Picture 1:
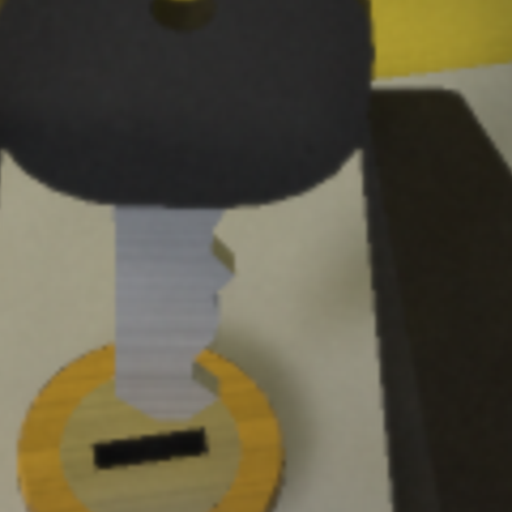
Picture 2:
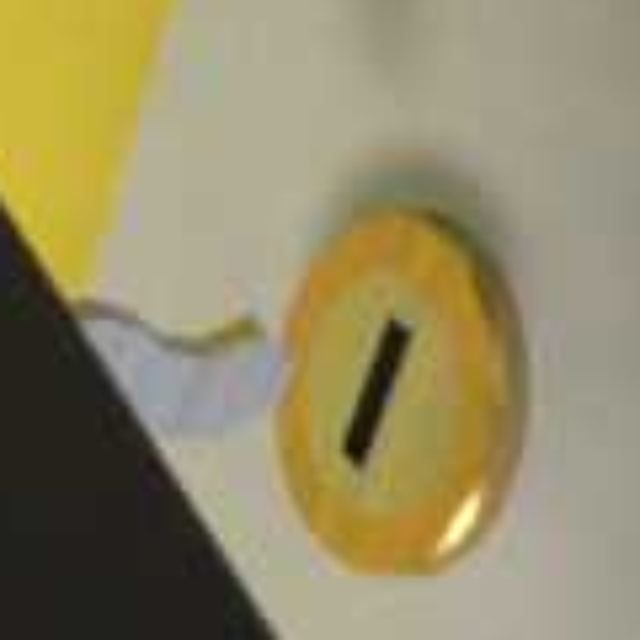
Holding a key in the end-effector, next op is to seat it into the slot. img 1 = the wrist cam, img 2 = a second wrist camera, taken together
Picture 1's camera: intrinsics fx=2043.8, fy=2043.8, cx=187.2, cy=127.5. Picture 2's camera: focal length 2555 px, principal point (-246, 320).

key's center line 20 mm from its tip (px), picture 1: (176, 249)

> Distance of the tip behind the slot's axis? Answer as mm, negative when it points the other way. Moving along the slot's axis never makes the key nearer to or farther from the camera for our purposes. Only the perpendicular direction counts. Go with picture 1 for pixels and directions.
-1

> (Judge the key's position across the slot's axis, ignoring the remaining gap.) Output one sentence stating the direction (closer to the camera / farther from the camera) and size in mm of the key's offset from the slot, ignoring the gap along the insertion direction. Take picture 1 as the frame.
The key is 1 mm closer to the camera.

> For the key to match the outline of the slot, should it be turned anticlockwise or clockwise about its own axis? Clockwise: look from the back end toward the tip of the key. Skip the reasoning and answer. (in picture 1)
anticlockwise
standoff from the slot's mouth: 8 mm
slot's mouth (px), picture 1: (150, 449)

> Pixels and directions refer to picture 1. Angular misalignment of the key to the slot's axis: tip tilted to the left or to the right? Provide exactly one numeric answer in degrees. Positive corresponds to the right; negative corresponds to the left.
-1

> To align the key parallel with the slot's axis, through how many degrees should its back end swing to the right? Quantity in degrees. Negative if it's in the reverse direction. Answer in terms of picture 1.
-1
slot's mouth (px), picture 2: (376, 393)
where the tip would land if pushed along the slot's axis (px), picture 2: (397, 382)
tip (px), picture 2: (278, 377)
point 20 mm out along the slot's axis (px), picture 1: (146, 312)
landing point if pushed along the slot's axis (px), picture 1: (172, 461)
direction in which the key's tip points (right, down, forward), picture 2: [0.93, 0.09, 0.36]

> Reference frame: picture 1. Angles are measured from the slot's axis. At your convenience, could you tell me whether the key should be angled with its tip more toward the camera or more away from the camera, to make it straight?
Away
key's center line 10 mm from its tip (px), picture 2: (124, 361)
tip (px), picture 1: (171, 409)
